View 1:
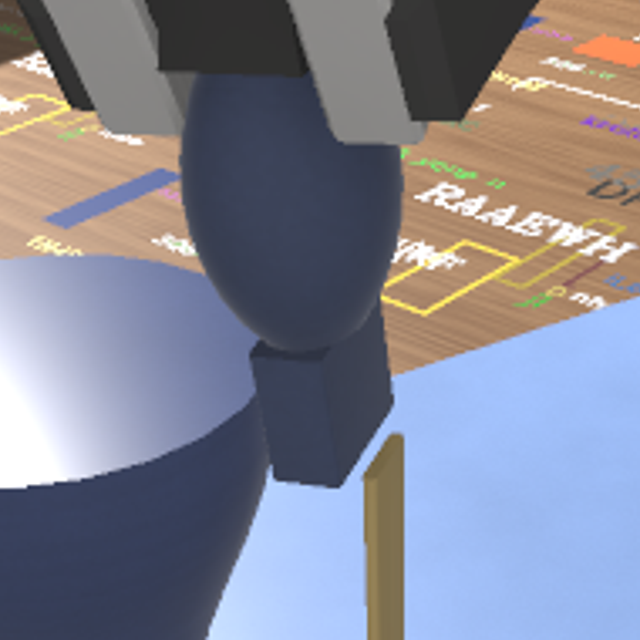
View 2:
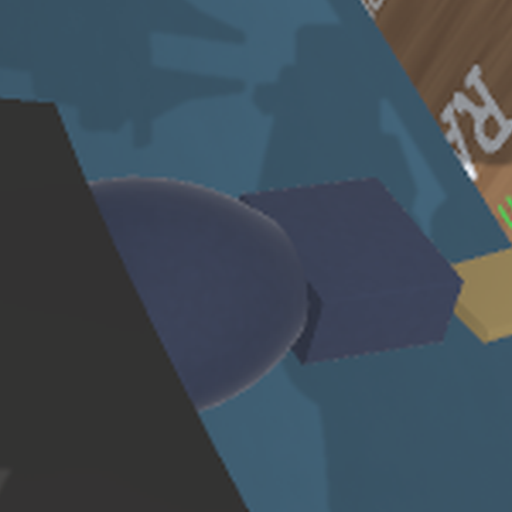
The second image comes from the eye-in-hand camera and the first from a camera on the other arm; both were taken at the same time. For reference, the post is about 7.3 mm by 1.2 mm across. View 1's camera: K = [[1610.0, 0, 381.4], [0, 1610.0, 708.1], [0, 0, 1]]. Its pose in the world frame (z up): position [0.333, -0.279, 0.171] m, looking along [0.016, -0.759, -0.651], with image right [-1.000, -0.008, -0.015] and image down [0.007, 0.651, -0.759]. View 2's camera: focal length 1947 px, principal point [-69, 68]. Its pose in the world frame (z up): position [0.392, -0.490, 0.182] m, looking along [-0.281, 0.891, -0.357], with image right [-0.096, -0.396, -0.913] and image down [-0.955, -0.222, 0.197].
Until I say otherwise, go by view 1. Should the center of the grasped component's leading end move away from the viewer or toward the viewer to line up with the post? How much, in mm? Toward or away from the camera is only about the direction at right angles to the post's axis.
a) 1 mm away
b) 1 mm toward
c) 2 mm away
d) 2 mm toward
c
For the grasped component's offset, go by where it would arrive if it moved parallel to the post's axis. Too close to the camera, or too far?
Too close.
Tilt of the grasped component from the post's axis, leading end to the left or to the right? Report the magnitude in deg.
6° right
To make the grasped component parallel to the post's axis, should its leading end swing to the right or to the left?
left
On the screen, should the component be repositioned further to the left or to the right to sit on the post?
It should be repositioned further to the right.
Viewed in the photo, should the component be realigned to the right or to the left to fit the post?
Right
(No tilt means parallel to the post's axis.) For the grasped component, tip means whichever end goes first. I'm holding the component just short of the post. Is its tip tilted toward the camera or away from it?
Away from the camera.
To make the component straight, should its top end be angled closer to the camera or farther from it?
It should be angled farther from the camera.
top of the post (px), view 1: [383, 455]
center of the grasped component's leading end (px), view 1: [335, 443]
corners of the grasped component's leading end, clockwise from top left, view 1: [330, 398], [396, 405], [340, 492], [271, 483]
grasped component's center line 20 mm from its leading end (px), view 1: [296, 199]
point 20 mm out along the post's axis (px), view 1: [379, 211]
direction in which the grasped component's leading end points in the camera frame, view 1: [0.12, 0.72, 0.68]
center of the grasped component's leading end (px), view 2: [410, 257]
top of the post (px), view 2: [455, 306]
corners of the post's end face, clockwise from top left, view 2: [426, 269], [489, 332], [486, 345], [423, 282]
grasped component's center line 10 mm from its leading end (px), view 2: [284, 275]
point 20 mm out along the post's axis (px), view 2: [206, 380]
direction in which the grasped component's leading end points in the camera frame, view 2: [0.94, -0.09, 0.34]
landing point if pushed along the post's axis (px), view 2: [437, 249]
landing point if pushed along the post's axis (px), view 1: [336, 468]
